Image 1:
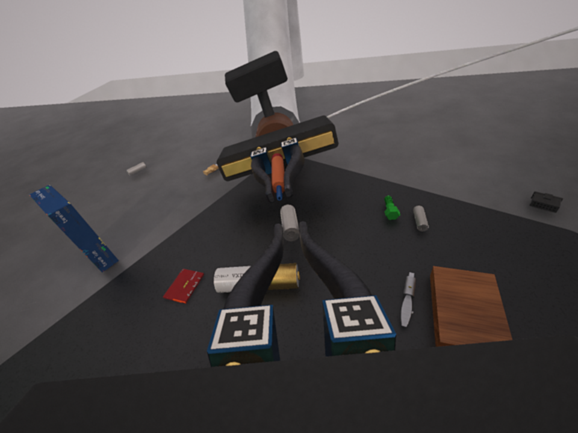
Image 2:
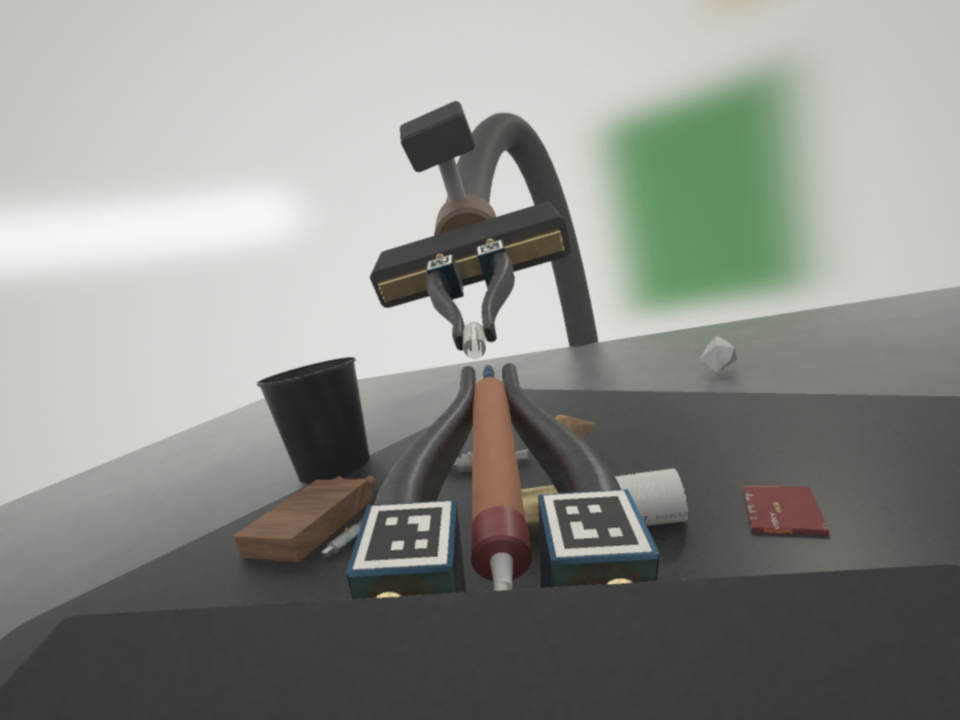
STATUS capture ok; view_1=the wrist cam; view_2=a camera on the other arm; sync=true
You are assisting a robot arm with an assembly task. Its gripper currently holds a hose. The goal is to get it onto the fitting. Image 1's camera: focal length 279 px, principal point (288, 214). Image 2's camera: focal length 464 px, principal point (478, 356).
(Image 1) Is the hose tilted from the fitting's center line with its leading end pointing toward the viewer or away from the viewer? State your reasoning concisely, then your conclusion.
Leading end at (287, 210)
20 mm back along its center line: (290, 228)
If it were straight, that would be at (289, 226)
The difference has a component of 1.3 px away from the viewer
At about 1.41 px/mm, that's 1.3 / 1.41 = 0.9 mm
Its back end leans asin(0.9 / 20) = 3° that way, so its leading end points toward the viewer
So: toward

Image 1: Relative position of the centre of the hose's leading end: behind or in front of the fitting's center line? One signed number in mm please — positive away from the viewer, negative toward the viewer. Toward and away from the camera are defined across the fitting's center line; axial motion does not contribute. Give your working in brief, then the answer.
Image 1: leading end at (287, 210), fitting at (279, 198)
Image 2: leading end at (474, 348), fitting at (488, 368)
Let g be the gap along the axis, d the offset away from image 1's camera, and s the offset to the right in image 1
s ≈ 5.0 mm
In image 1 it looks 8.6 mm out along the axis: 0.44 g + 0.9 d - 0.02 s = 8.6
In image 2 it looks 9.0 mm out along the axis: 0.39 g - 0.89 d - 0.21 s = 9.0
Solving: g = 22.6 mm, d = -1.4 mm
So: -1.4

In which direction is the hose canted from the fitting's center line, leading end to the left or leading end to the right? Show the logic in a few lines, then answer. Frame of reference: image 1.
Leading end at (287, 210)
20 mm back along its center line: (290, 228)
If it were straight, that would be at (289, 226)
The difference has a component of 1.1 px to the right
At about 1.66 px/mm, that's 1.1 / 1.66 = 0.7 mm
Its back end leans asin(0.7 / 20) = 2° that way, so its leading end points to the left
So: left

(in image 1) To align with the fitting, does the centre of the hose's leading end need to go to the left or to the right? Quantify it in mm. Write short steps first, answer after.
Leading end at (287, 210), fitting at (279, 198)
Gap along the axis ≈ 22.6 mm
Pushed straight on, it lands at (286, 196)
Its miss has a component of 6.8 px to the right
Scale that way ≈ 1.36 px/mm
Offset = 6.8 / 1.36 = 5.0 mm
So: 5.0 mm left
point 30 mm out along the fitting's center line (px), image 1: (280, 218)
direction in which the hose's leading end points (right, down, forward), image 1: [-0.09, -0.52, 0.85]
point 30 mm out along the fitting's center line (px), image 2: (486, 342)
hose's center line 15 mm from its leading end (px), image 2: (474, 338)
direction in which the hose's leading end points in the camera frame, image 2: [0.02, 0.32, -0.95]
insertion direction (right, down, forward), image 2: [0.01, 0.37, -0.93]
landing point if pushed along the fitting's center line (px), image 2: (474, 369)
